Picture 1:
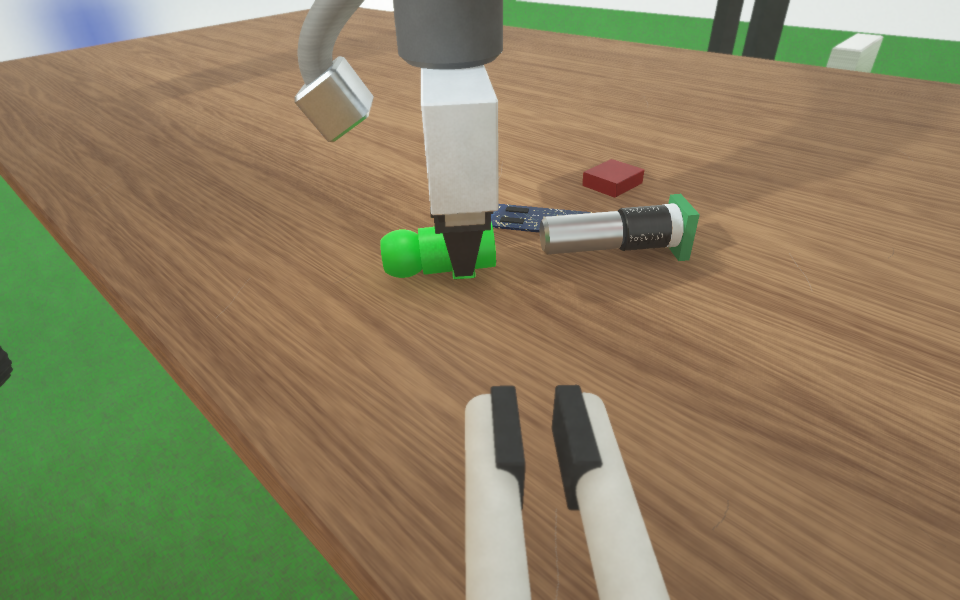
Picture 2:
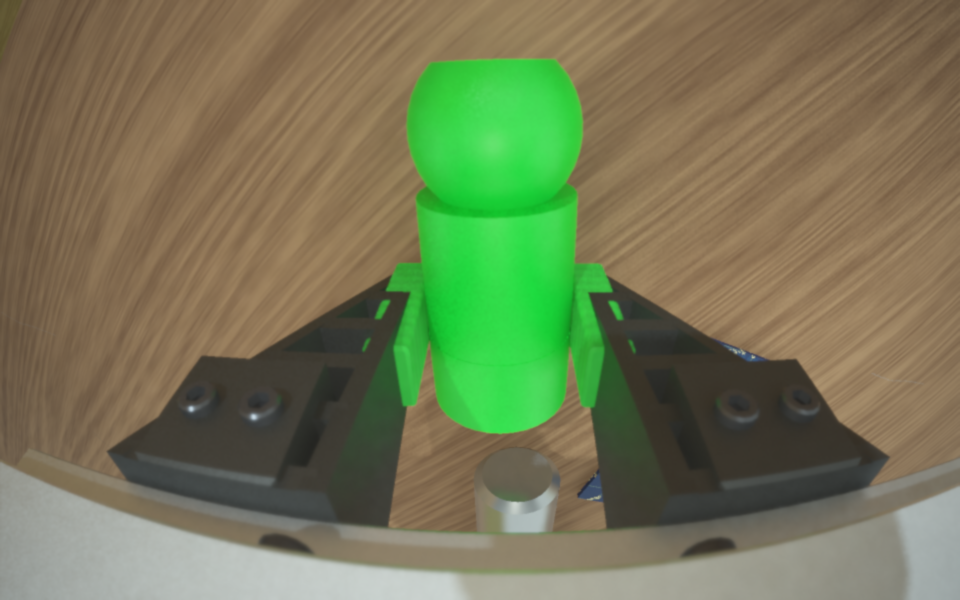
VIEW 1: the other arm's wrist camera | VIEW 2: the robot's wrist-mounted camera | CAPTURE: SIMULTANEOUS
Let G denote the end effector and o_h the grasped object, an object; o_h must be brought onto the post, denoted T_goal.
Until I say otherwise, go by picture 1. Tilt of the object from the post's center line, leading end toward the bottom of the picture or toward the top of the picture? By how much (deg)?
2 degrees up

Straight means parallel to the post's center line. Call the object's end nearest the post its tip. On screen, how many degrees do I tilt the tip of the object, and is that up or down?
2°, down

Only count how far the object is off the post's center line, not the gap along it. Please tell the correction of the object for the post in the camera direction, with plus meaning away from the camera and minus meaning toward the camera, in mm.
+3.4 mm

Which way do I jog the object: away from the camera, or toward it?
away
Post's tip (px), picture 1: (542, 236)
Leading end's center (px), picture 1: (493, 243)
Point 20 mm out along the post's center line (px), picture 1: (505, 239)
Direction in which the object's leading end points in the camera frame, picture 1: [0.99, -0.12, 0.05]
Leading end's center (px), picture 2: (500, 387)
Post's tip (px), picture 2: (517, 473)
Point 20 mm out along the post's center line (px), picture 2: (520, 413)
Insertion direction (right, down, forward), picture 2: [0.02, 0.86, 0.51]
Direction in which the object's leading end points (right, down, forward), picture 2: [0.03, 0.87, 0.49]
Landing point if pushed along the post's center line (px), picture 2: (500, 474)
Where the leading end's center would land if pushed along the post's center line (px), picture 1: (543, 239)

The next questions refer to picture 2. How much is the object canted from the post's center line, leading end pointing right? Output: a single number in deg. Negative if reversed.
1

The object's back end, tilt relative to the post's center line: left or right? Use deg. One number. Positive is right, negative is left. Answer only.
-1
